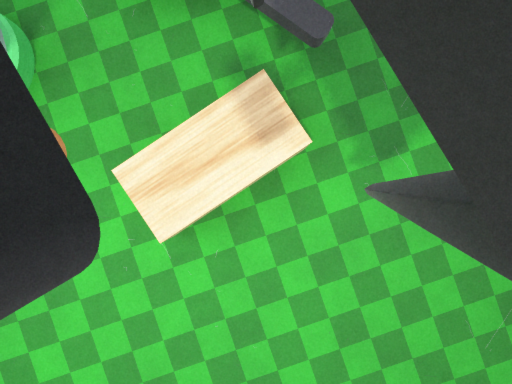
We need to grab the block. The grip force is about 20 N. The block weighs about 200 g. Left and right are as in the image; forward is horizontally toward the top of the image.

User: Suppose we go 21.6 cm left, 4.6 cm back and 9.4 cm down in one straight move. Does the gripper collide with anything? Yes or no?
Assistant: No
